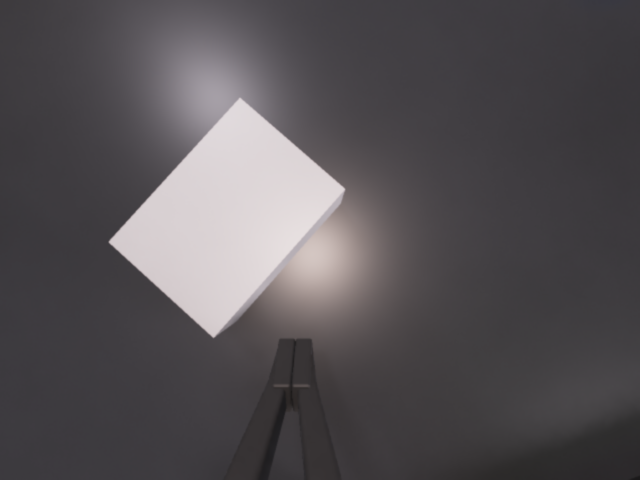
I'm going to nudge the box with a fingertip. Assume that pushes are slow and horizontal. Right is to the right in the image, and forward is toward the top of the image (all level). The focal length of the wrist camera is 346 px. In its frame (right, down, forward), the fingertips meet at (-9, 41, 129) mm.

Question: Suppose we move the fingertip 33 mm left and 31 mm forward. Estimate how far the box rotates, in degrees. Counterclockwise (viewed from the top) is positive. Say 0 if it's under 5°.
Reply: -31

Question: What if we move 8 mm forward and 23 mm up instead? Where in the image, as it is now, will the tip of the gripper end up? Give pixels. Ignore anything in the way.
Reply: (290, 345)

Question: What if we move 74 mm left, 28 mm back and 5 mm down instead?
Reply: (104, 421)
